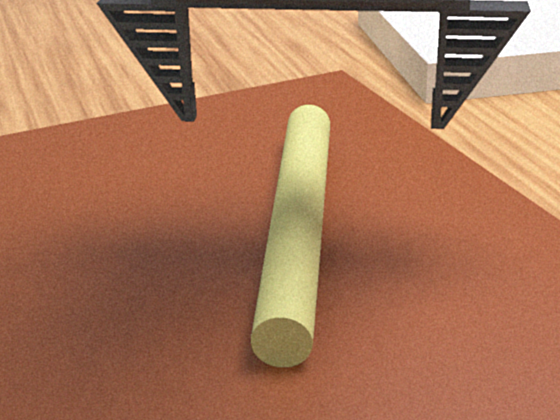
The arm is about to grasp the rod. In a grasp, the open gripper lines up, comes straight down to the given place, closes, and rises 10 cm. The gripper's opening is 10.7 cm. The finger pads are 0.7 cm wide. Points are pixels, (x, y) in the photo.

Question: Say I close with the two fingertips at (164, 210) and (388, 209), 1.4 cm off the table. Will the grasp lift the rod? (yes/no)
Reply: yes
